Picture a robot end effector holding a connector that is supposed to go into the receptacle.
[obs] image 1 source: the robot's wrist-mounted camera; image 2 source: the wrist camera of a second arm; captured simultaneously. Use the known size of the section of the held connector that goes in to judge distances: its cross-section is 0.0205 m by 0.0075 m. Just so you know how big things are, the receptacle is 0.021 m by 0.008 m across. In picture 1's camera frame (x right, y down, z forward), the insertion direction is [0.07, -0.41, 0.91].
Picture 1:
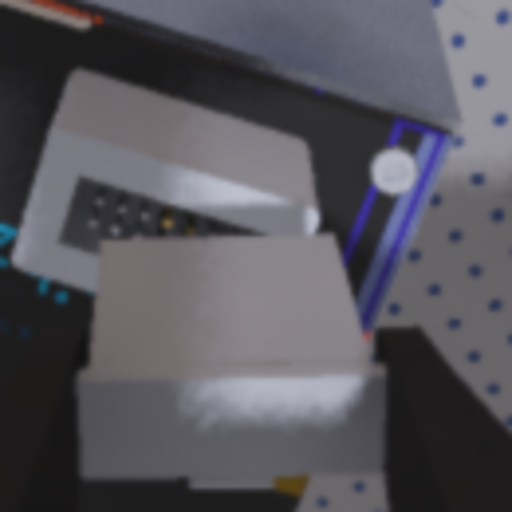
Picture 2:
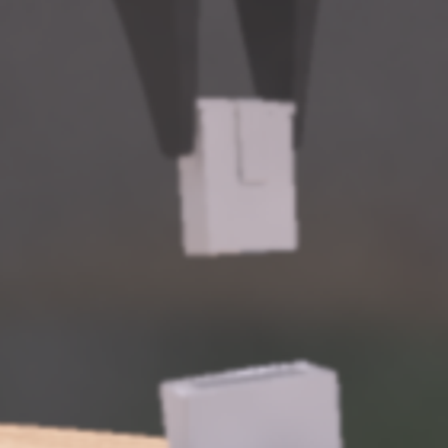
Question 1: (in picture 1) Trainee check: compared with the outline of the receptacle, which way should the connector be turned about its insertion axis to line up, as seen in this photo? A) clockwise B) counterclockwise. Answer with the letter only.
A
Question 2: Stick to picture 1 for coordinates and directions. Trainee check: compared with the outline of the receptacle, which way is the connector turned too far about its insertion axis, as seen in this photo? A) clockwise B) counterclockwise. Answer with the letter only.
B
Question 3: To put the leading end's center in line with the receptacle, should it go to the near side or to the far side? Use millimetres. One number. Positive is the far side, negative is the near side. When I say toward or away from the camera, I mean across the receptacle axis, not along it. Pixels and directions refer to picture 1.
6.0
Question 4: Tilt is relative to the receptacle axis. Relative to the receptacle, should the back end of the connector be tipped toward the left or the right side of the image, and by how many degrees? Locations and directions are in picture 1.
Toward the left side, 2 degrees
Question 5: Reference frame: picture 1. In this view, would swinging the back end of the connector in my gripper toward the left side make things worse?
No
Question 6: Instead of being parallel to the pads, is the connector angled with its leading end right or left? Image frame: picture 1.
left
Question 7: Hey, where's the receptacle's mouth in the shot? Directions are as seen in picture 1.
x=163, y=239
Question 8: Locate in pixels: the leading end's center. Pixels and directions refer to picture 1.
x=217, y=275
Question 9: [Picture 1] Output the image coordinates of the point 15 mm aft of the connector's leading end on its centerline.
x=223, y=346
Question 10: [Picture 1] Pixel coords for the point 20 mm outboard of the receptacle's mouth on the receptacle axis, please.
x=154, y=316
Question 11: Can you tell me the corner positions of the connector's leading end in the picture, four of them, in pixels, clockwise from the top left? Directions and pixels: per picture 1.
x=100, y=238, x=333, y=233, x=331, y=311, x=103, y=315
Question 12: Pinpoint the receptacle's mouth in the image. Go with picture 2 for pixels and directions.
x=247, y=378
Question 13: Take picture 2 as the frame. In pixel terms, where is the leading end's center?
x=241, y=251
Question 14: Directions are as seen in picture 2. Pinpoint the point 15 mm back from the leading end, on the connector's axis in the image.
x=237, y=174
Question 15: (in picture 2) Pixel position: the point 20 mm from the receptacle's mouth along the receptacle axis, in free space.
x=237, y=272
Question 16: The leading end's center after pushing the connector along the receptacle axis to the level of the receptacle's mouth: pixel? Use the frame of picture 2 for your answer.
x=252, y=370
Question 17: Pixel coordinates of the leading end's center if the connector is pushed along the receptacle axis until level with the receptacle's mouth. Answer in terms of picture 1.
x=218, y=188
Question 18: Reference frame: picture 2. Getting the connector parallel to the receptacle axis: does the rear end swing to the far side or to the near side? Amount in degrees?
1° to the near side
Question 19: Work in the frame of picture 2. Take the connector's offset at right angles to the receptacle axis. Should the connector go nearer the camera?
Yes
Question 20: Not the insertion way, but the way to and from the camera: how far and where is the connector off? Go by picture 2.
8.0 mm too far from the camera
